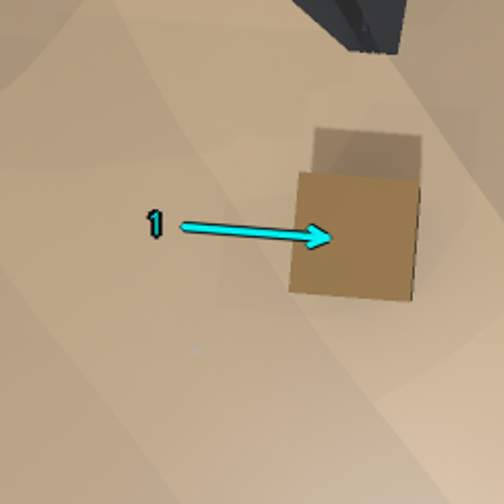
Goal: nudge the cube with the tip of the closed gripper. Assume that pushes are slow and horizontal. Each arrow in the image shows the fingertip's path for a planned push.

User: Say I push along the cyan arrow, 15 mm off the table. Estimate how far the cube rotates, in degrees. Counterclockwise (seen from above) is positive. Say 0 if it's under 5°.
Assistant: 0
